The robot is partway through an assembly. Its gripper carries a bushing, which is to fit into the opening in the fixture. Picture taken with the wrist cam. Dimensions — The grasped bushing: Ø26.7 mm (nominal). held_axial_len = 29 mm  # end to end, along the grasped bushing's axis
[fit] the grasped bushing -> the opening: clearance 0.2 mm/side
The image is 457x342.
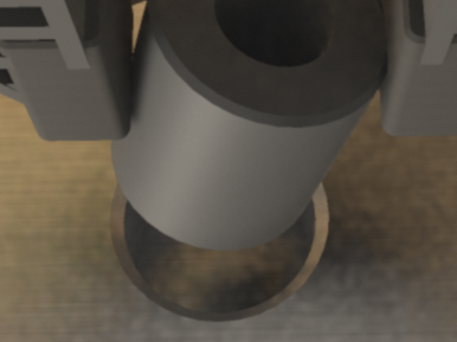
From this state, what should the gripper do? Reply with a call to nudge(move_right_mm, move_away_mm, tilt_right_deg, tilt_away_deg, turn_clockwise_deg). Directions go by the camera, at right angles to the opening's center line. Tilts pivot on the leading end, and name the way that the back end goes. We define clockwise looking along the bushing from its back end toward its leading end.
nudge(-0.2, -3.1, -16, -6, 0)
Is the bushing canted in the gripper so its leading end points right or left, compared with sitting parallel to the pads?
Left
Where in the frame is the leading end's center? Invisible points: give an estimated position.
(214, 156)
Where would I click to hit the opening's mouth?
(219, 216)
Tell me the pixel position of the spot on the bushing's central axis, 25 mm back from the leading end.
(264, 40)
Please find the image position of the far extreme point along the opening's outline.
(209, 128)
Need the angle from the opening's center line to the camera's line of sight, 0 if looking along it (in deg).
21 degrees
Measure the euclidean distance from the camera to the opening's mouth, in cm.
15.0 cm
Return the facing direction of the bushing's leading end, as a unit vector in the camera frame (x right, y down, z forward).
[-0.26, 0.45, 0.86]
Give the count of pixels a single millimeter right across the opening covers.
7.2
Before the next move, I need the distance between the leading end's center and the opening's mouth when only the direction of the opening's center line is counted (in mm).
13.3 mm
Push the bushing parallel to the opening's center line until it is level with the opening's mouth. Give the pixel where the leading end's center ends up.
(218, 195)
